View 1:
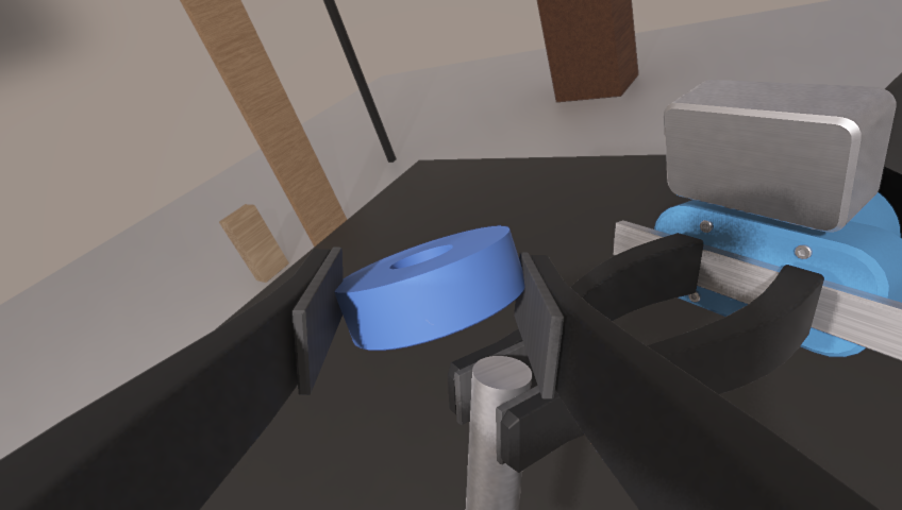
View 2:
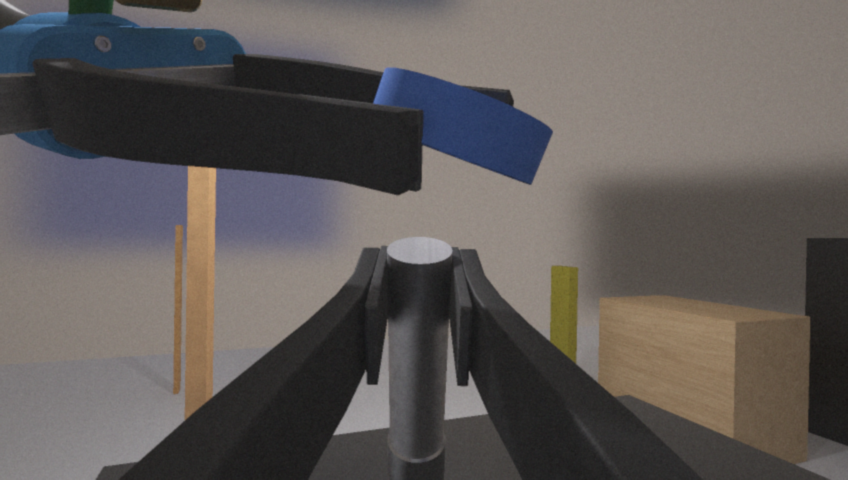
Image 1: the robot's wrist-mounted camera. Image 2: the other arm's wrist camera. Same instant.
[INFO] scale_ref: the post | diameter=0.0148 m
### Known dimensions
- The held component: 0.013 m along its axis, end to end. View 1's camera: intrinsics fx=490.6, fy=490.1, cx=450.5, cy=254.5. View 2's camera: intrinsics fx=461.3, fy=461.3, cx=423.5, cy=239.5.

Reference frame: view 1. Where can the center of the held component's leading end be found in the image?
(439, 308)
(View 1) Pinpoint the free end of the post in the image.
(502, 371)
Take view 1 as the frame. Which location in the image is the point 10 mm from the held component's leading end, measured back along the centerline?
(425, 268)
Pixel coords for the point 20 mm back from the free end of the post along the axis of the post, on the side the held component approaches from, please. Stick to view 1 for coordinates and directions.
(507, 299)
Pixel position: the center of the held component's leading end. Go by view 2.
(449, 154)
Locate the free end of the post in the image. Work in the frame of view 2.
(419, 249)
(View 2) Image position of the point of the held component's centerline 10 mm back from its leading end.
(464, 114)
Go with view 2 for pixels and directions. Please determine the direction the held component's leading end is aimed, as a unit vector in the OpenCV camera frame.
[-0.35, 0.92, 0.18]
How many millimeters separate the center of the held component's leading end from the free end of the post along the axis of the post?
18 mm
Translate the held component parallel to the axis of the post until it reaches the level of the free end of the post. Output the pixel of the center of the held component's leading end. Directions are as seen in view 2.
(446, 226)
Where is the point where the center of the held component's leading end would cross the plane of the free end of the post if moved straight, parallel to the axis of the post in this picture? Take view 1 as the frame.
(438, 376)
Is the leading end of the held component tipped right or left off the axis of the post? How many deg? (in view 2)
18.8° left
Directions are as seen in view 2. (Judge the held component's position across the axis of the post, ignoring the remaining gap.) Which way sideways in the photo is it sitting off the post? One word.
right
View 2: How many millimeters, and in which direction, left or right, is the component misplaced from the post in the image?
6 mm, right
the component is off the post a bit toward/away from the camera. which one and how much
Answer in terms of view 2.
away, 15 mm
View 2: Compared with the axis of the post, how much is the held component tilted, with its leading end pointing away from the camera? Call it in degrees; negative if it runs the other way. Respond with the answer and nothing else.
-12.2
